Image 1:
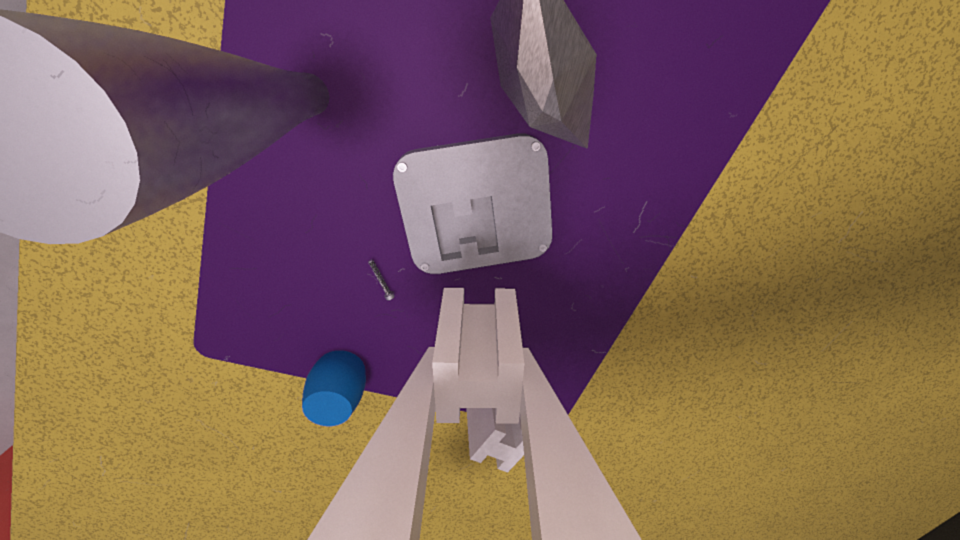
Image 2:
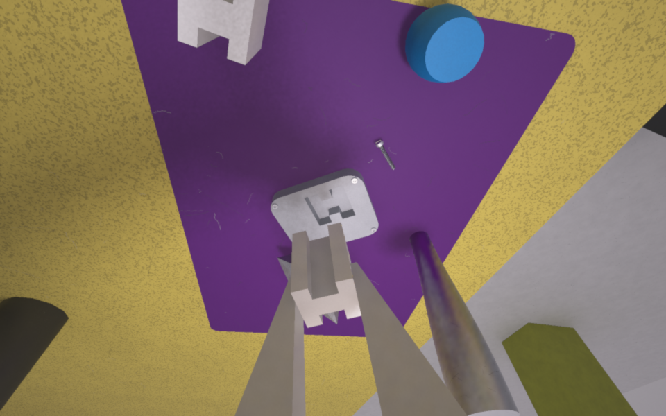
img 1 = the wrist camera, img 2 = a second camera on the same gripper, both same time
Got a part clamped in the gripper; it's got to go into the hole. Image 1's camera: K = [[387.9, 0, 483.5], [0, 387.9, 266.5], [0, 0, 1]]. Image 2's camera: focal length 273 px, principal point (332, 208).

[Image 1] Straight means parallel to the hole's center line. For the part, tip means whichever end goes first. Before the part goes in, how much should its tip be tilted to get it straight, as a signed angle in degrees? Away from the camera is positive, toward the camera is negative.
+3.7°
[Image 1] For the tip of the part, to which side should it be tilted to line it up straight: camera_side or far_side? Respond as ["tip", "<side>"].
["tip", "far_side"]
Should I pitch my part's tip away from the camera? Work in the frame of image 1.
Yes.
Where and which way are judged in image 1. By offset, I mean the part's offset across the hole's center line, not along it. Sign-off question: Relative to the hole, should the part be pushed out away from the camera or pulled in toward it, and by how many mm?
In toward the camera, 16.7 mm
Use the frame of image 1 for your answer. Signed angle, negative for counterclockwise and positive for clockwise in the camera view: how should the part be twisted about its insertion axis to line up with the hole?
-8.4°
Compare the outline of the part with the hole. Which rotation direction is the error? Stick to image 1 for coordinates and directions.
Clockwise
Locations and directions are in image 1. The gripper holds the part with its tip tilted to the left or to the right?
The tip is tilted to the right.
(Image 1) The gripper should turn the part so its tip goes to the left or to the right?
So the tip goes to the left.
